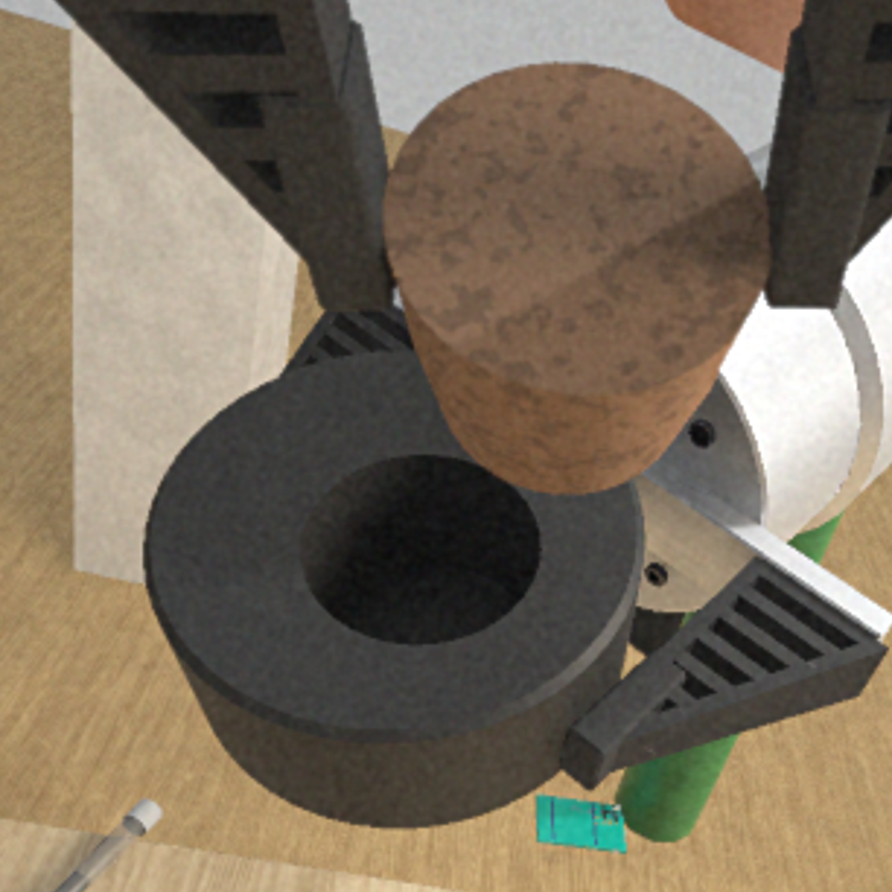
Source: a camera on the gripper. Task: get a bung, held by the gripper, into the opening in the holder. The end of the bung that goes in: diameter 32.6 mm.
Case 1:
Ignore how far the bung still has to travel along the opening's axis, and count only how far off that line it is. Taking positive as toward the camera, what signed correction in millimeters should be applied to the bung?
-2 mm
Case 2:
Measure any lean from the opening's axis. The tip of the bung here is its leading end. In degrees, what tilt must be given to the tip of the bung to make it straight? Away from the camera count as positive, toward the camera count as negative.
-17°
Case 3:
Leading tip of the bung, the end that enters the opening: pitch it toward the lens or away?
Toward the lens
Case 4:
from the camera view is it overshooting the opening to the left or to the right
to the right
